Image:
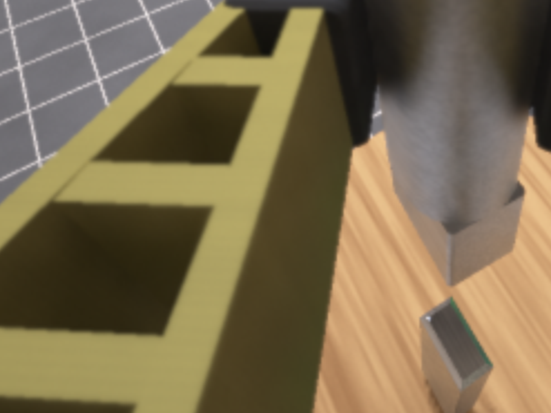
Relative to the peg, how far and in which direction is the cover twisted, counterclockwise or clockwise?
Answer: It's twisted 3° clockwise.
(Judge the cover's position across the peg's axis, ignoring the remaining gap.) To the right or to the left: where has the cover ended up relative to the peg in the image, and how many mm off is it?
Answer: To the left, 1.4 mm
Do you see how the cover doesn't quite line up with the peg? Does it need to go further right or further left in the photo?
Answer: It needs to go further right.
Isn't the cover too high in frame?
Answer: Yes
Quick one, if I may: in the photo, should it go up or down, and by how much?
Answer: Down, 10.6 mm
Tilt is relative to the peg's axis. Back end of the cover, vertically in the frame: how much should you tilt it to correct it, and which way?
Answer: 4°, down
